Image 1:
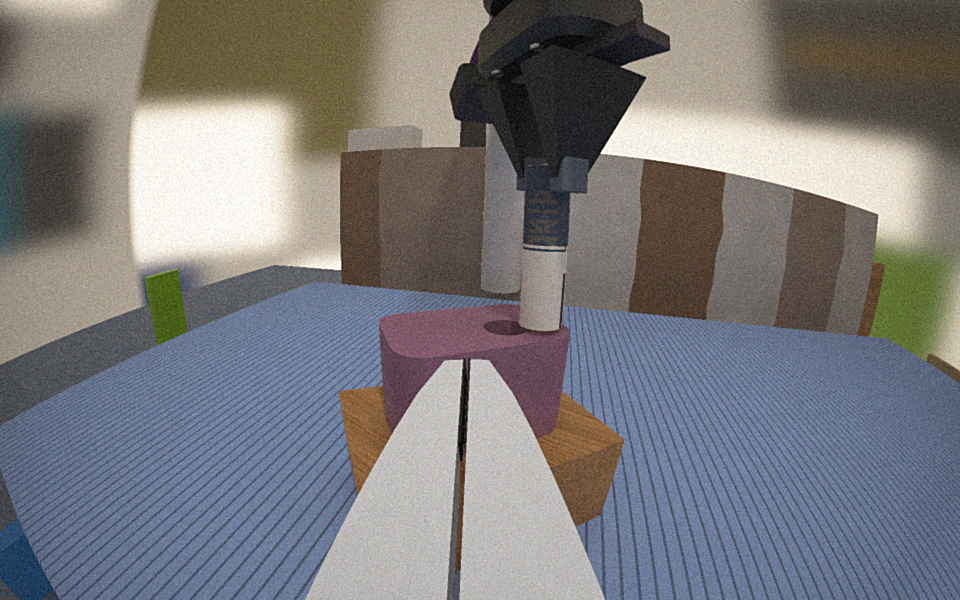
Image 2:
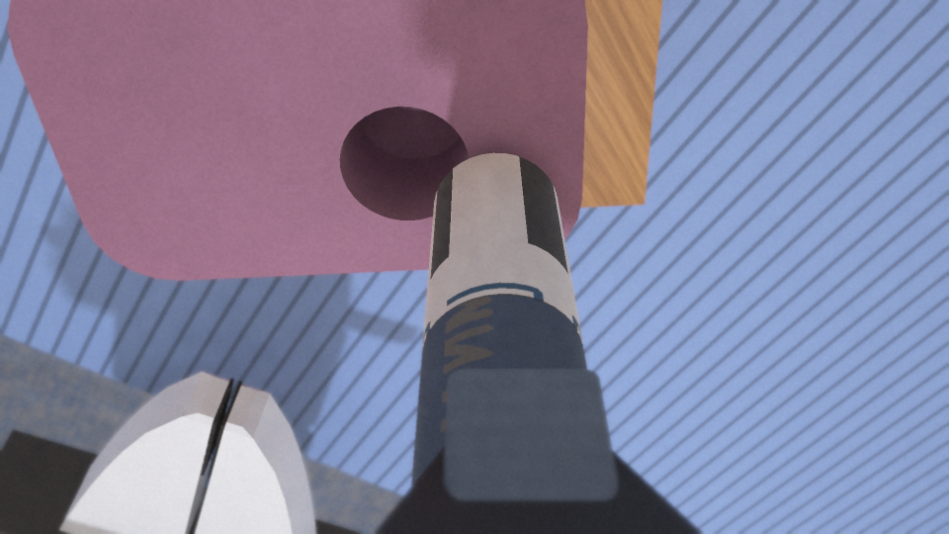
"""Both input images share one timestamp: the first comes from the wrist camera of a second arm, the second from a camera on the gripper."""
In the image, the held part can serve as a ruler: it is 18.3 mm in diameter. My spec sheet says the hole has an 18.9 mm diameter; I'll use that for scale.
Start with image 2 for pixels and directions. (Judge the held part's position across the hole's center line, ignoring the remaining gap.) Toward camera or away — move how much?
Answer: 5.2 mm toward the camera.
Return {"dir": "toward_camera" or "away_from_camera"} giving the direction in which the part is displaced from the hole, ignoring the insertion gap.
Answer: {"dir": "away_from_camera"}
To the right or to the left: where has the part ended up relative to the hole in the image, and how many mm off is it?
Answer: To the right, 13.5 mm
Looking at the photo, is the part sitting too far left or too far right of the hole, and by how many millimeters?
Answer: Too far right, 13.5 mm
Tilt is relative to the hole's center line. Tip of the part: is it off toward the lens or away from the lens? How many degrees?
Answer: Away from the lens, 2°
